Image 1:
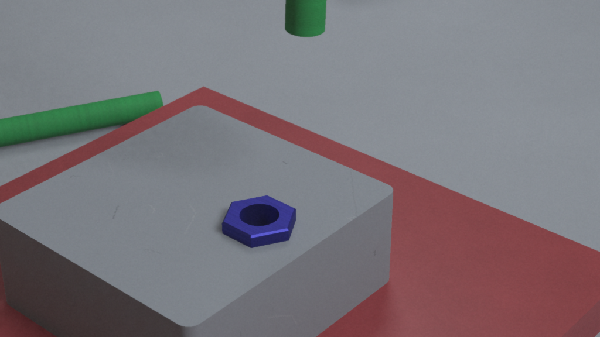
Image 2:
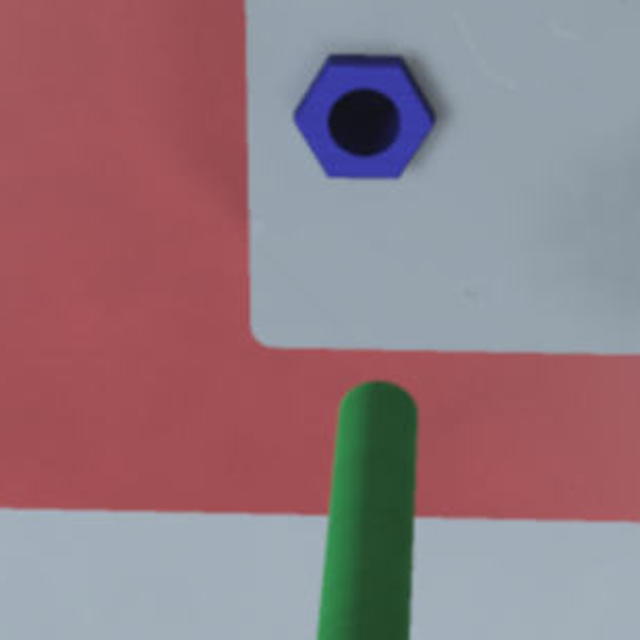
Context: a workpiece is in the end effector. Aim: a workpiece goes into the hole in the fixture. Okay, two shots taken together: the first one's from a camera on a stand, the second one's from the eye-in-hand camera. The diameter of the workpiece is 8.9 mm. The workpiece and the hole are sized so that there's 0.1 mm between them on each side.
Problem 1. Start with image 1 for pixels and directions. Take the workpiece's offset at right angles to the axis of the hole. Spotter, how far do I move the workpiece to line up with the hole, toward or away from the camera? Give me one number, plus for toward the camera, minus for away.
+15.8 mm

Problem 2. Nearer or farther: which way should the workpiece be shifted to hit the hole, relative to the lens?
Nearer

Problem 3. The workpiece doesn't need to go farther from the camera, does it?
No, it doesn't.

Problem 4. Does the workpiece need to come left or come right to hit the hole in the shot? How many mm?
Left, 10.7 mm
